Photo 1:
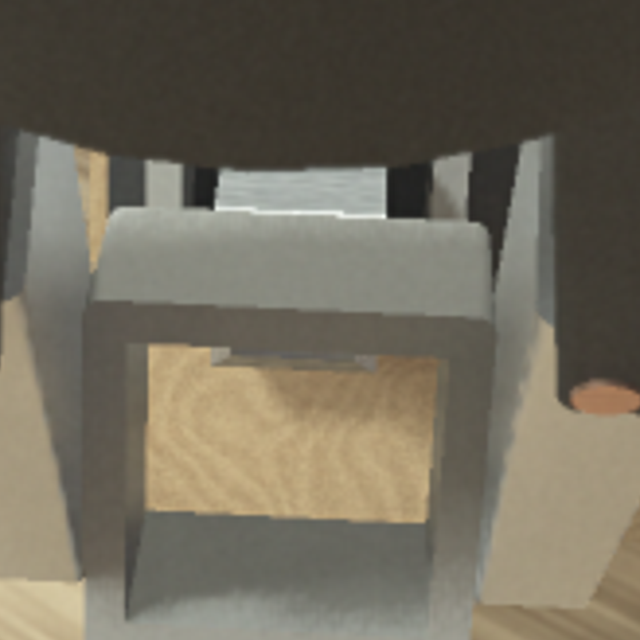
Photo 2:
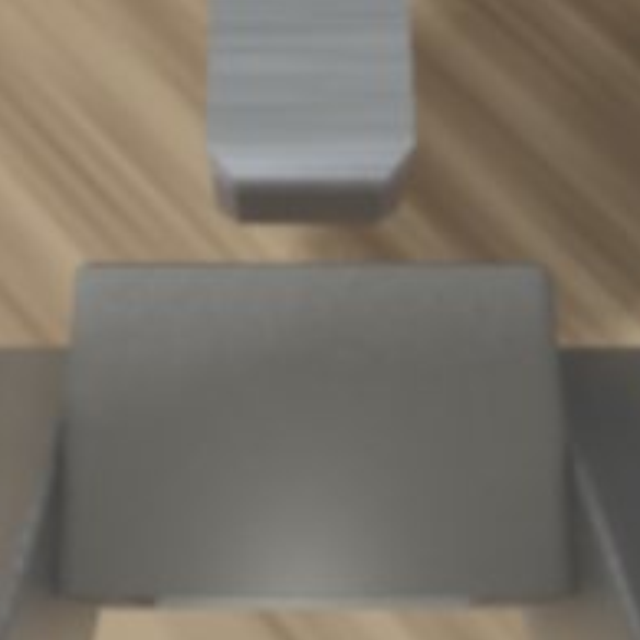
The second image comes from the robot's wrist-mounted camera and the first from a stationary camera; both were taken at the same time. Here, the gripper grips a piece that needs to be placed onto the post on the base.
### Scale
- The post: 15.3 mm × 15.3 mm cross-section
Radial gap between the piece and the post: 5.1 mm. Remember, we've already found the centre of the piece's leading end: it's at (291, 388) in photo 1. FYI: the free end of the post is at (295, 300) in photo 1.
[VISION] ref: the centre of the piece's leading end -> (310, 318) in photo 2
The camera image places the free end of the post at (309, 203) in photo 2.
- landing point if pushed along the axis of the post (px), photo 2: (310, 222)

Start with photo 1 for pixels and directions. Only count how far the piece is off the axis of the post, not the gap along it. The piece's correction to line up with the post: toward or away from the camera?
Toward

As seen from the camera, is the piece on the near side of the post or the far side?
far
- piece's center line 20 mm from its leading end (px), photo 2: (311, 591)
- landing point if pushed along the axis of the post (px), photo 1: (294, 352)
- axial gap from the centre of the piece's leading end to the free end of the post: 7.8 mm
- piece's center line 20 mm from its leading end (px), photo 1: (282, 490)
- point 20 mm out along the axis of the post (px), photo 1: (286, 394)
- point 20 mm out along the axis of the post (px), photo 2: (310, 470)
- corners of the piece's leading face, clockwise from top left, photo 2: (71, 261), (555, 262), (489, 360), (127, 359)
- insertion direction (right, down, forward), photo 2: [0.00, -0.91, 0.41]

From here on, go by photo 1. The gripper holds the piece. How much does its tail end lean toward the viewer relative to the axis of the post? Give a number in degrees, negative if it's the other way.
0
